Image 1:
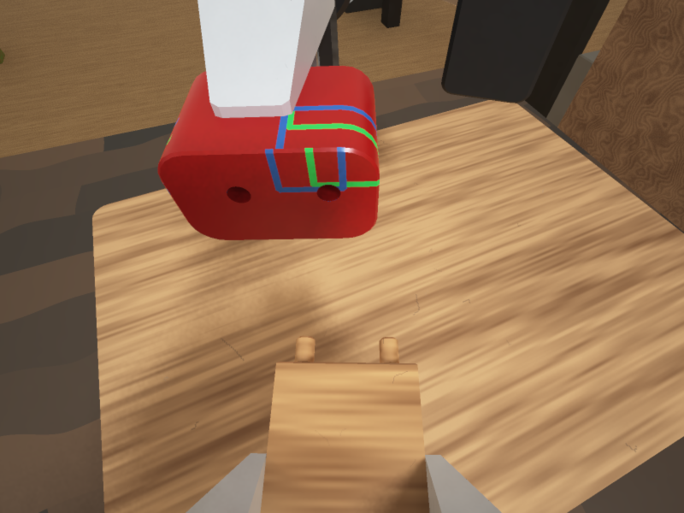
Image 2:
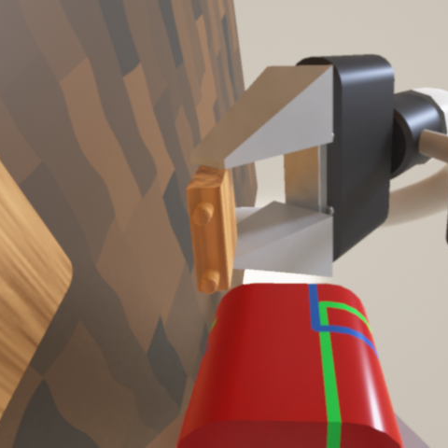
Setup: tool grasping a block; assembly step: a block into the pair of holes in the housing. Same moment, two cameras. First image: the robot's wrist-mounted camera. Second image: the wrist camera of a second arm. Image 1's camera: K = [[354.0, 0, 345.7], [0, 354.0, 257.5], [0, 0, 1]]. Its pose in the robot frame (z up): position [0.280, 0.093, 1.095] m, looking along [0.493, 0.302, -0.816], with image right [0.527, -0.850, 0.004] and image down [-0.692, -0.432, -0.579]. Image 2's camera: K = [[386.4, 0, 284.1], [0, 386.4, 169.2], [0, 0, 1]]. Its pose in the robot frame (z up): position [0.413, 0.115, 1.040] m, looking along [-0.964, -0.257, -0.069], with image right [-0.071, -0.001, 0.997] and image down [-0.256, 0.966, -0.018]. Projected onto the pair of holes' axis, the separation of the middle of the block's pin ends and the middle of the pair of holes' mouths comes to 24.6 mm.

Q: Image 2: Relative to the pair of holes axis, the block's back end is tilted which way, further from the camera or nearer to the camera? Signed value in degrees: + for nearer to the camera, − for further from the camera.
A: -1
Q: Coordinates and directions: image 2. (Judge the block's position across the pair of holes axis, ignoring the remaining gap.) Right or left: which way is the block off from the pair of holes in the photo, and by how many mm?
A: Left, 27.7 mm
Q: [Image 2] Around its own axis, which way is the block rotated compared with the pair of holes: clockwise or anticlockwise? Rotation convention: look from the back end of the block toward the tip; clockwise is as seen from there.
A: clockwise
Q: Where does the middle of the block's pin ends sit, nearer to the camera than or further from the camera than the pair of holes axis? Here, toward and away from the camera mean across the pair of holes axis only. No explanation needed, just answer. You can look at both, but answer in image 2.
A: nearer
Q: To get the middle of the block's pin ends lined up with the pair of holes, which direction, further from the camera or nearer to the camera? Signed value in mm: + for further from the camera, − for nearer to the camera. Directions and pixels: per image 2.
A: +9.0
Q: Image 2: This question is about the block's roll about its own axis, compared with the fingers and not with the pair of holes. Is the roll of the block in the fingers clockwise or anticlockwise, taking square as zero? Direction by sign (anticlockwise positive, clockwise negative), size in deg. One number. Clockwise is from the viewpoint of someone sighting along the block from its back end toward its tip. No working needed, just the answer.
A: 0
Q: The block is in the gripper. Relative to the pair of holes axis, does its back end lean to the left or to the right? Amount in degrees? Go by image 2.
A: left, 4°
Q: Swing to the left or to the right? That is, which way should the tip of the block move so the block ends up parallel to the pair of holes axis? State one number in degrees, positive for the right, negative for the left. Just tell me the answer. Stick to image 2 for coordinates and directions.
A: -4
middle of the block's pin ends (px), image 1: (347, 338)
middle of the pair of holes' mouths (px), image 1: (283, 194)
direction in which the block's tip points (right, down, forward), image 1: [0.01, -0.88, 0.48]
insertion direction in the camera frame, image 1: [0.00, -0.84, 0.55]
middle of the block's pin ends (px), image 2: (205, 254)
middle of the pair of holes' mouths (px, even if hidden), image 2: (303, 370)
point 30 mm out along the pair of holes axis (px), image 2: (301, 288)
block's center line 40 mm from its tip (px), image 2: (220, 200)
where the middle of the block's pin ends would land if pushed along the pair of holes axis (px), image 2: (178, 313)
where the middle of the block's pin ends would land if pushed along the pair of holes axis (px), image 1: (347, 255)
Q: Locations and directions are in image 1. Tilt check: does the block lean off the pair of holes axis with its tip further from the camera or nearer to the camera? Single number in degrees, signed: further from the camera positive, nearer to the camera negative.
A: -4
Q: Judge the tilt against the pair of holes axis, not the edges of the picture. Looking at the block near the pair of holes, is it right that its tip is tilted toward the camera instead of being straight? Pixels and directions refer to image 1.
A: Yes
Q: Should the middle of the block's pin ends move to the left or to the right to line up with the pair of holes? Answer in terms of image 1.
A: left
